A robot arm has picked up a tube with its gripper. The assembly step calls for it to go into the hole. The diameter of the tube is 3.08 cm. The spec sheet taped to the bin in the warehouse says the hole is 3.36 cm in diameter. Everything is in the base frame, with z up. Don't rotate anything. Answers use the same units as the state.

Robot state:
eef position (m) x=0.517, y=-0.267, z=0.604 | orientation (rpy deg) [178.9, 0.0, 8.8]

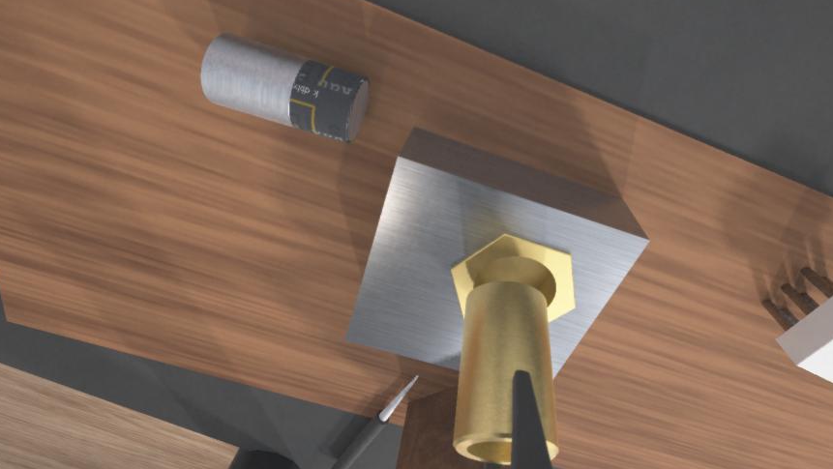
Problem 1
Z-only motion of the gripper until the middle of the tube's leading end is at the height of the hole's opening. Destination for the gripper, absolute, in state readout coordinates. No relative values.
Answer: x=0.517, y=-0.267, z=0.595

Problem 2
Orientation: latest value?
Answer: [178.9, 0.0, 8.8]
